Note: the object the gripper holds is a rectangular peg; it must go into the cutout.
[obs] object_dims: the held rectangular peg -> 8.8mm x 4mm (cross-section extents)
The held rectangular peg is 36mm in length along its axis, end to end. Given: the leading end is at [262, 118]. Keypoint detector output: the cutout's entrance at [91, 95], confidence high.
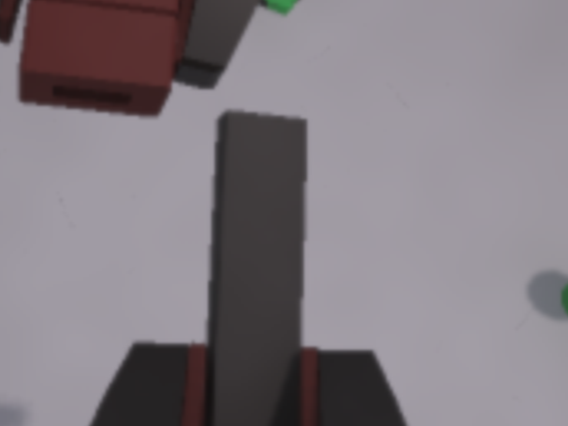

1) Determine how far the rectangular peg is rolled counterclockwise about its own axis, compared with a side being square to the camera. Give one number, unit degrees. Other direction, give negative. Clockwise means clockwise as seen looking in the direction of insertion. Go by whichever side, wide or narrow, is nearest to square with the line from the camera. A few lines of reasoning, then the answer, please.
Across its leading end, its midline runs from [220, 113] to [302, 123]
Square to the camera, that would run from [219, 116] to [304, 120]
So it's rolled about 16° clockwise
=> -16

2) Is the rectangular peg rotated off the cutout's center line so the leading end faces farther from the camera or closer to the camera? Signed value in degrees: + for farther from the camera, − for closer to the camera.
-1

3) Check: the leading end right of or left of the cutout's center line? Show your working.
Leading end at [262, 118], cutout at [91, 95]
Gap along the axis ≈ 4.5 mm
Pushed straight in, it lands at [264, 77]
Its miss has a component of 170.3 px right
Scale that way ≈ 9.12 px/mm
Offset = 170.3 / 9.12 = 18.7 mm
=> right

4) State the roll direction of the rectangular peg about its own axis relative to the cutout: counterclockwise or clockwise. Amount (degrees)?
3° clockwise

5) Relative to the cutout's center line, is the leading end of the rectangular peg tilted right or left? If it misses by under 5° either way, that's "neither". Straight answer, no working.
neither

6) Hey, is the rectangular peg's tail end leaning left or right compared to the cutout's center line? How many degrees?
1° right

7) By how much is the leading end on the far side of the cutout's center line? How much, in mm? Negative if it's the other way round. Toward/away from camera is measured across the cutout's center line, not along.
-10.7

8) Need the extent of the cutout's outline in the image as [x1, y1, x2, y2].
[52, 85, 132, 105]

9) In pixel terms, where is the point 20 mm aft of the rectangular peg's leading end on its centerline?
[254, 312]

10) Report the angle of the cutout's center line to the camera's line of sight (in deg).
72

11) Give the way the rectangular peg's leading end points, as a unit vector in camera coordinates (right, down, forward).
[0.03, -0.96, 0.26]
